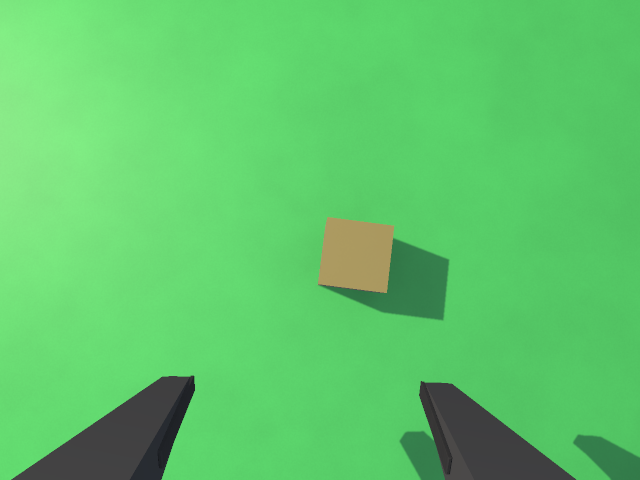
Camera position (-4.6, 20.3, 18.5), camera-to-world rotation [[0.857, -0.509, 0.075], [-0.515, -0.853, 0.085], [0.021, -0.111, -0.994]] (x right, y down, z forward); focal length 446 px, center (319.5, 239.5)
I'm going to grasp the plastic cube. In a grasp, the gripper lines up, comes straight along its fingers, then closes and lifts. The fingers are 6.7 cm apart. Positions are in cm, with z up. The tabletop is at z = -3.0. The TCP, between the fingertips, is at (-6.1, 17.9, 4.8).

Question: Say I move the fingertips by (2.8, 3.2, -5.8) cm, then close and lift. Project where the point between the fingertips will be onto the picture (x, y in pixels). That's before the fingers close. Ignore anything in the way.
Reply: (325, 258)

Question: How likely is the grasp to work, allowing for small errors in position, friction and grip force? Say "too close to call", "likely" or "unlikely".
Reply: likely

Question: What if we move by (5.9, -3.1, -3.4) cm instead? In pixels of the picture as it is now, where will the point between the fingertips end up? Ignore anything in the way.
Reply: (484, 356)
